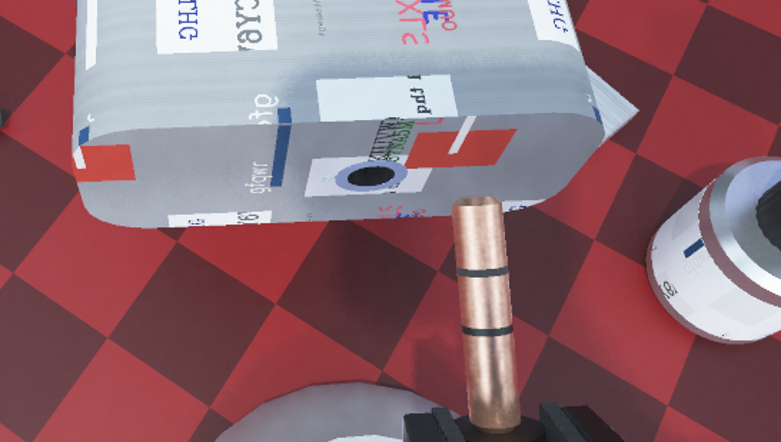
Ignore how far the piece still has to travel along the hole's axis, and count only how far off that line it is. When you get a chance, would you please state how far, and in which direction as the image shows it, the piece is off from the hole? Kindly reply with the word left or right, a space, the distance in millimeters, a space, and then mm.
right 13.5 mm
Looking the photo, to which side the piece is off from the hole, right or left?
Right
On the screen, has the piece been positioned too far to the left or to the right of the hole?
It has been positioned too far to the right.
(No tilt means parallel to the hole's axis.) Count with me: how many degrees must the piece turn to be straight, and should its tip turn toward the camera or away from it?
28 degrees, away from the camera.
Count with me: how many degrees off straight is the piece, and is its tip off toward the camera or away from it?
28 degrees, toward the camera.
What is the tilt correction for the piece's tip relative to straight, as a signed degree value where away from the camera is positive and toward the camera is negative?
+28°
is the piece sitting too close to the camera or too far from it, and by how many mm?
too close to the camera, 10.7 mm
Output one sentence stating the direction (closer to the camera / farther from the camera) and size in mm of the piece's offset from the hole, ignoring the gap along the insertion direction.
The piece is 10.7 mm closer to the camera.
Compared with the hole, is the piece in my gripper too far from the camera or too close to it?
It's too close to the camera.
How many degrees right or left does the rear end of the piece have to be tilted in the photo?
5° right.
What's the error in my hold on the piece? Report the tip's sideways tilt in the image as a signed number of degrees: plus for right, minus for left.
5°
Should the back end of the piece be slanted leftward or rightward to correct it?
It should be slanted rightward.
